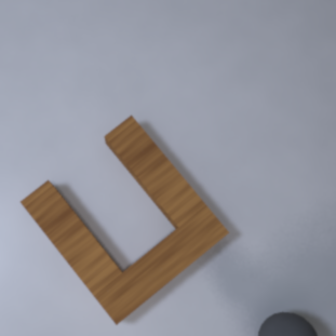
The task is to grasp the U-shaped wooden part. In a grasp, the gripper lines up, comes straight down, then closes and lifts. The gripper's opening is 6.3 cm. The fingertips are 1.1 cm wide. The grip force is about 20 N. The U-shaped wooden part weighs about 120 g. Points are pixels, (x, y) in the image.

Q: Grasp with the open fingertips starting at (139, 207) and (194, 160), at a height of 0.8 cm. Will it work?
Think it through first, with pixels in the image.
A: Way in: clear.
The fingers overlap it by 1.3 cm from their tips.
Width at the pads: 2.9 cm
Once gripped, the pads press on it head-on.
Weight: about 120 g
Center of mass: (131, 227), 4.7 cm horizontally from the middle of where it's gripped
The pads can hold that.
Answer: Yes.
